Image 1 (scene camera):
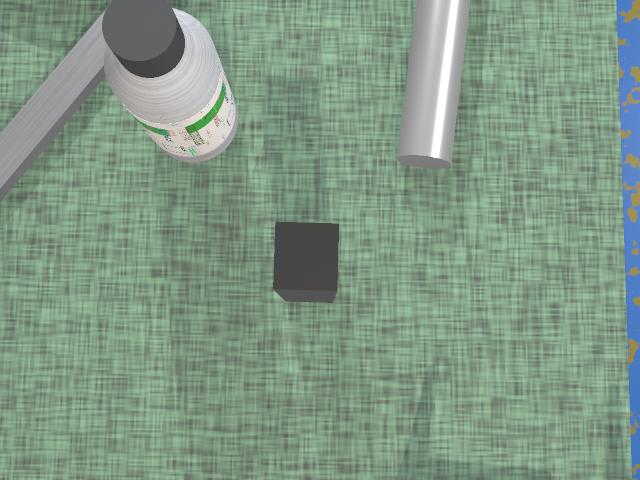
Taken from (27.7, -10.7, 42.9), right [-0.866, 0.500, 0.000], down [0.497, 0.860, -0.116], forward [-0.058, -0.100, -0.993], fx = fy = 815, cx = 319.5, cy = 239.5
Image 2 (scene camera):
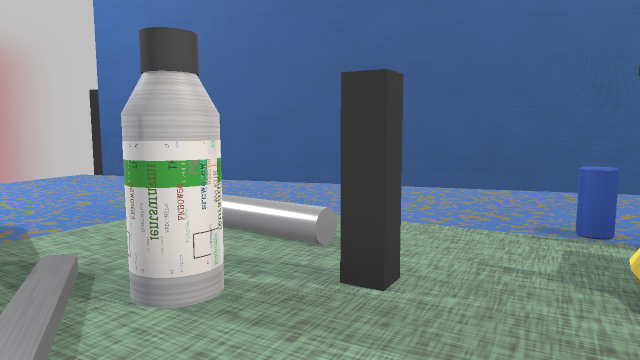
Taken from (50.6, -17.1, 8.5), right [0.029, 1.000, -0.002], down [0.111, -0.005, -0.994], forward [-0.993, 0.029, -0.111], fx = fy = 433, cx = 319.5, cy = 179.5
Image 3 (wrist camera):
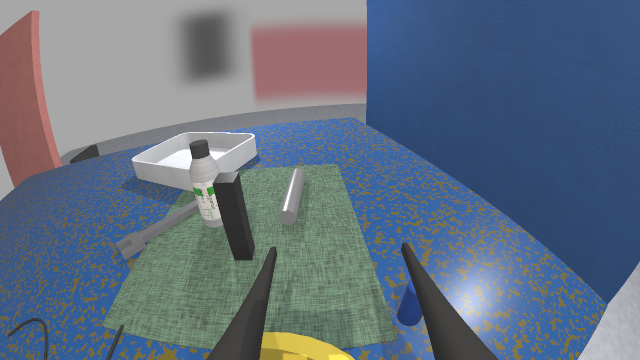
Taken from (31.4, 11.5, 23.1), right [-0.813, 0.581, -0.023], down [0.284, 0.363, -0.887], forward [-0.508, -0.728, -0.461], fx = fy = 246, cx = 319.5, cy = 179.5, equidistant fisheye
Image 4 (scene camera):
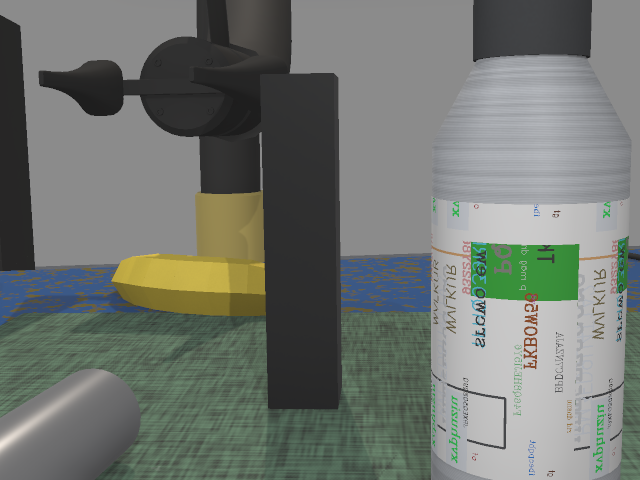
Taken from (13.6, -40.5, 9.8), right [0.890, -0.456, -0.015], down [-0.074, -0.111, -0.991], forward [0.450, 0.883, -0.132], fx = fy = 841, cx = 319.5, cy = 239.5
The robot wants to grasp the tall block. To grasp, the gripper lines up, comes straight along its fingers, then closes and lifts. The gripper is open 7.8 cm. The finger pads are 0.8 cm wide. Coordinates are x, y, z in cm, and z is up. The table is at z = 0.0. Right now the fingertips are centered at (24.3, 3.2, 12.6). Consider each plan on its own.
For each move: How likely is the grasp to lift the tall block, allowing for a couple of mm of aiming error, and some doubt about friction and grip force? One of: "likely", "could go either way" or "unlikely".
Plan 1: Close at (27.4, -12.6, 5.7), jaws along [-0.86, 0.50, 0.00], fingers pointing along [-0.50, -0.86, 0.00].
could go either way
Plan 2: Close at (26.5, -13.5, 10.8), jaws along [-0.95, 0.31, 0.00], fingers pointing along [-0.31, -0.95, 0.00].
likely
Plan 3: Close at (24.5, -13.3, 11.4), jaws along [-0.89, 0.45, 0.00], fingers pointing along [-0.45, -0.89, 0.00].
likely
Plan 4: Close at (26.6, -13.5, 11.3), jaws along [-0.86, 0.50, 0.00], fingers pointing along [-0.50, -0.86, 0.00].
likely
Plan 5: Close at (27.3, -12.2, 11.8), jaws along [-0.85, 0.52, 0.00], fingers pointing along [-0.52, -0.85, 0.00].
unlikely
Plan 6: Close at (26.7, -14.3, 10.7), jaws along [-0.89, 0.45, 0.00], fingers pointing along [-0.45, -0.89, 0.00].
likely
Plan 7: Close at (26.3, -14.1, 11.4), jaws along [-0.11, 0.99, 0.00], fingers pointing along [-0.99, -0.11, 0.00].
likely
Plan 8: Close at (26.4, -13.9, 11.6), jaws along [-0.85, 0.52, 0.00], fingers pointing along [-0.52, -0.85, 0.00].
likely
